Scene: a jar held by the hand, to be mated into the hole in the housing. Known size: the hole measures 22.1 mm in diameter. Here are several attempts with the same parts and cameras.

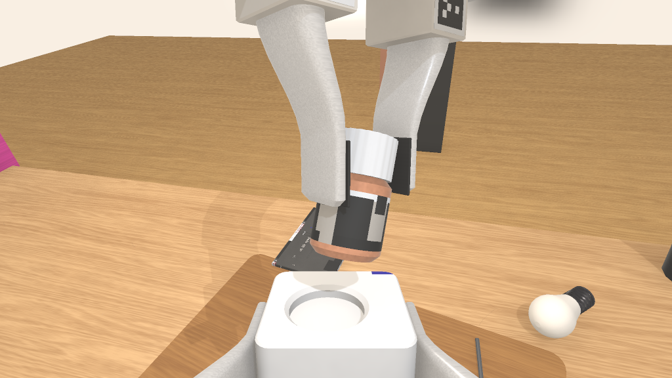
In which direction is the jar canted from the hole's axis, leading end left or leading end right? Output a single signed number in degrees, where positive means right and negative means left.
-10

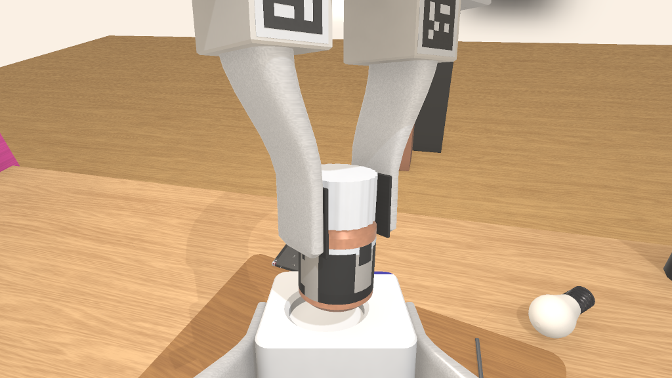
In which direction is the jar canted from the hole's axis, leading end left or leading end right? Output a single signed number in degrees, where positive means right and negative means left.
-1

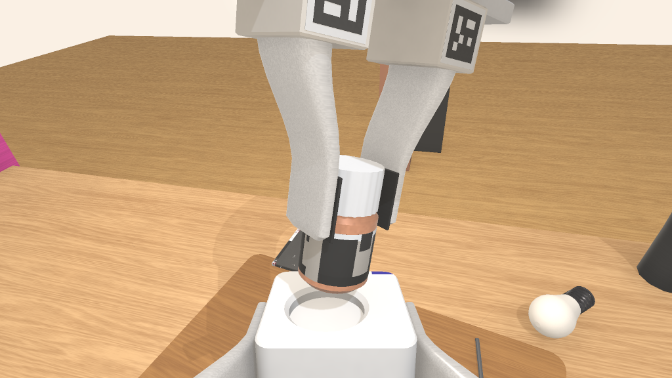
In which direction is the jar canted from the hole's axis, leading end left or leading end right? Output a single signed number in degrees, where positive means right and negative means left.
-8

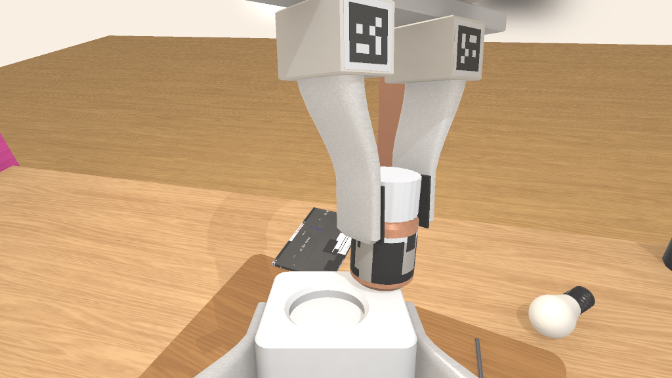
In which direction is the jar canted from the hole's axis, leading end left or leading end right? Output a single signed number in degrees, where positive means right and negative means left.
-2

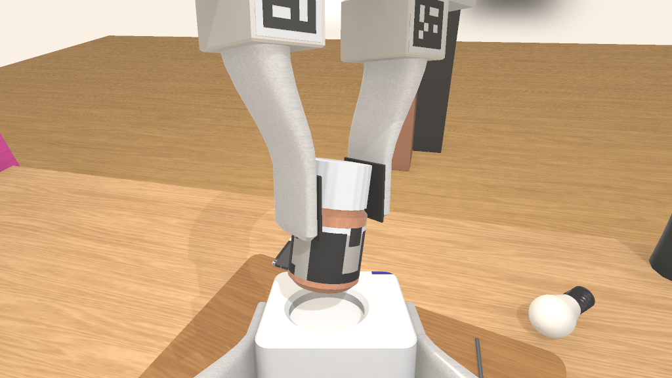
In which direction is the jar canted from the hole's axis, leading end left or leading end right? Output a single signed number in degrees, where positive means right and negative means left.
-7

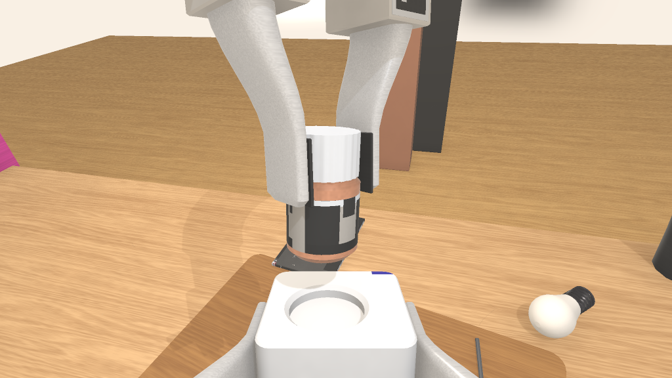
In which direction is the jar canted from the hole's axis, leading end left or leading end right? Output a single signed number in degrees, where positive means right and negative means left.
-2

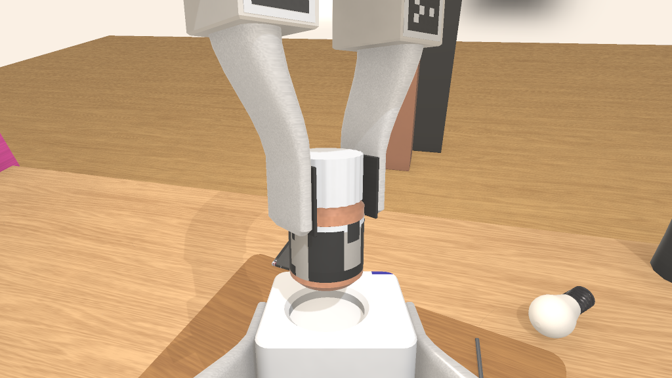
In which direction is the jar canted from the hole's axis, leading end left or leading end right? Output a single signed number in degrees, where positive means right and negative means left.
0

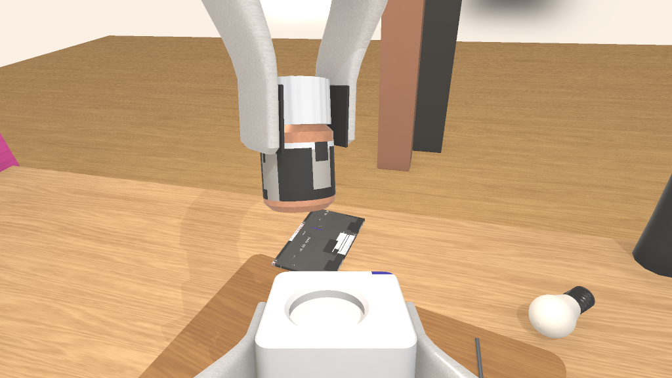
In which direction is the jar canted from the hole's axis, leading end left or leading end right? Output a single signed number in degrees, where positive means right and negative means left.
2
